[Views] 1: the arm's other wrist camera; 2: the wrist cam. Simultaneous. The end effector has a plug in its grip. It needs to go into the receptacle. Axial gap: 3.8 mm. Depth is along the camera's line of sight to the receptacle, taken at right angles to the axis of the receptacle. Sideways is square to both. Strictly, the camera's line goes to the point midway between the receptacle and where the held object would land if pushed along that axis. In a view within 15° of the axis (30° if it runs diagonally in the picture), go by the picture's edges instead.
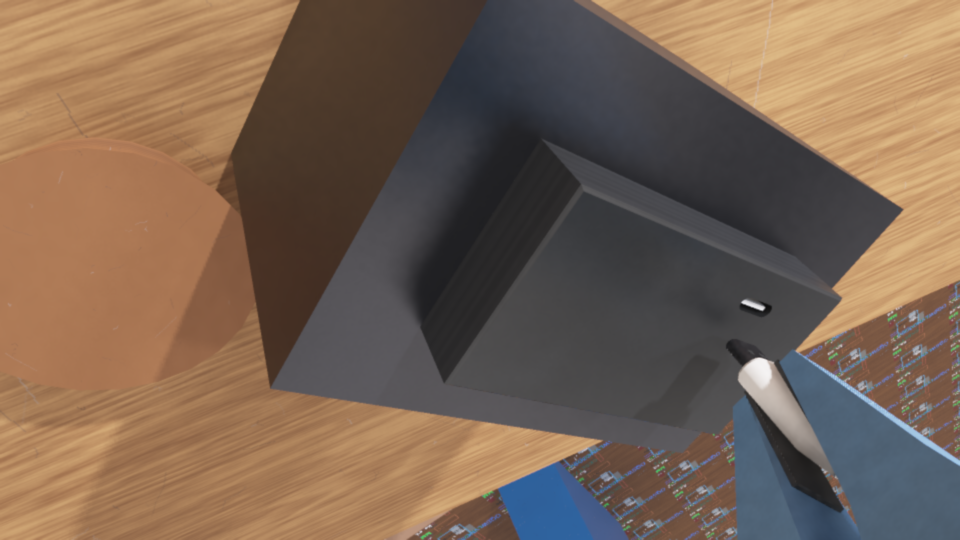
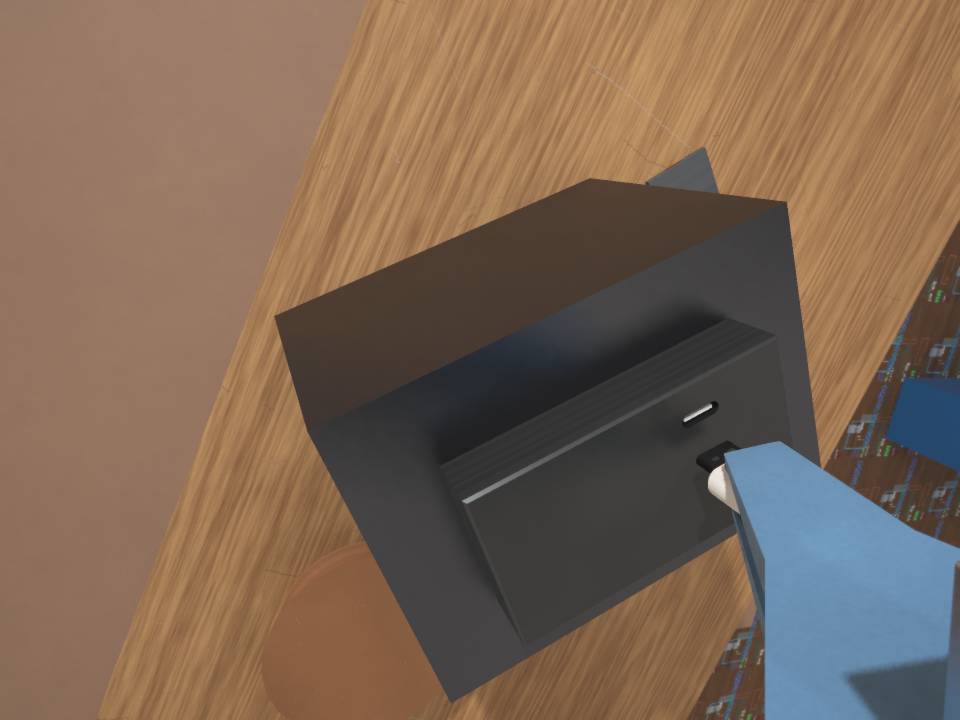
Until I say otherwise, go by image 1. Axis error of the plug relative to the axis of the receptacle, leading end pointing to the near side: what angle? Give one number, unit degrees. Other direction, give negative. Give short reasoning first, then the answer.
If it were straight, the plug would be seen about 59° from end-on
It's seen about 59° from end-on
Its tail end leans 59 - 59 = 0°
Answer: 0
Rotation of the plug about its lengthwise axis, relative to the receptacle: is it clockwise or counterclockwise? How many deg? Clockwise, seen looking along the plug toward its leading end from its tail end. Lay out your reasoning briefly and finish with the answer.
Across its leading end, its midline runs from (735, 351) to (745, 341)
Matched to the receptacle, that would run from (736, 351) to (745, 341)
So it's rolled about 2° clockwise
Answer: 2° clockwise
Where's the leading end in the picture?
(740, 346)
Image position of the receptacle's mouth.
(755, 307)
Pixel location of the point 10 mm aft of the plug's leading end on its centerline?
(776, 386)
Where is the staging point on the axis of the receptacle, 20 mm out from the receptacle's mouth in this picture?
(834, 387)
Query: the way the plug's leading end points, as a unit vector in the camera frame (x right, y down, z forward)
[-0.34, -0.58, 0.74]
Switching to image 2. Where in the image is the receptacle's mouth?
(700, 414)
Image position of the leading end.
(712, 452)
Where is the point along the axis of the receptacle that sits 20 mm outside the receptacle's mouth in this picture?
(777, 459)
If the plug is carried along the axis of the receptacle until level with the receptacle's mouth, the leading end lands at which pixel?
(700, 444)
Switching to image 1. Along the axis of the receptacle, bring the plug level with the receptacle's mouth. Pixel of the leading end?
(727, 332)
